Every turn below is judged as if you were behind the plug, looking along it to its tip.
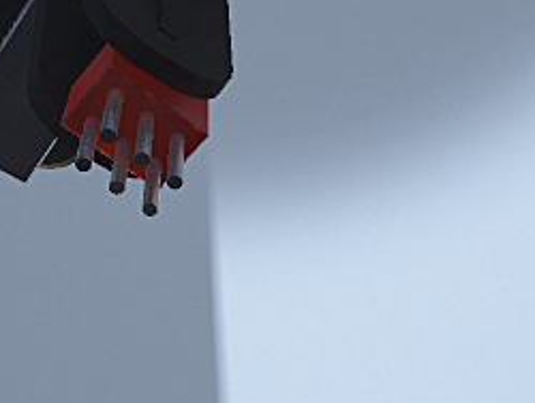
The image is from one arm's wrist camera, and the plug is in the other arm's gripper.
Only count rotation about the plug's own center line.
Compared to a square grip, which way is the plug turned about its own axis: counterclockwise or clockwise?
counterclockwise

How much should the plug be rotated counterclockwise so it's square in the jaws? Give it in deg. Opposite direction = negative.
-4
